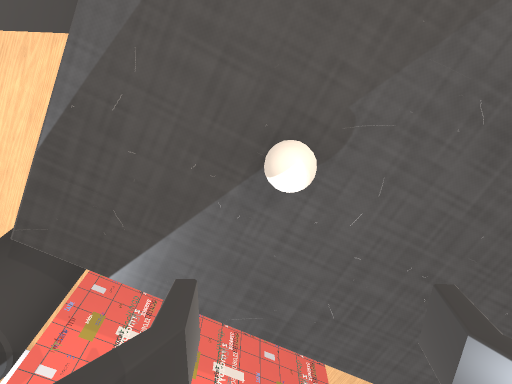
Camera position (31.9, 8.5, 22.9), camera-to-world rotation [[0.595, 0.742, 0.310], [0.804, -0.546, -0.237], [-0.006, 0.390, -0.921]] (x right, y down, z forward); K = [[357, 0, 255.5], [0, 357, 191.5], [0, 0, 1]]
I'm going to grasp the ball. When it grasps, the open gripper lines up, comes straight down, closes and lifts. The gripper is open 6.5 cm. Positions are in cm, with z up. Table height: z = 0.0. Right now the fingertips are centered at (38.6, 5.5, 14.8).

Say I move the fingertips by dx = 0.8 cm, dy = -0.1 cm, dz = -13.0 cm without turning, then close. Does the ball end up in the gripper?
Yes

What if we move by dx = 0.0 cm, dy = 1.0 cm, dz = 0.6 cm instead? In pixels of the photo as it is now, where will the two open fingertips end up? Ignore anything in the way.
(223, 310) and (469, 315)

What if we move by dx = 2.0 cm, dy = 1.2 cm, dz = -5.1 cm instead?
(268, 244) and (420, 248)
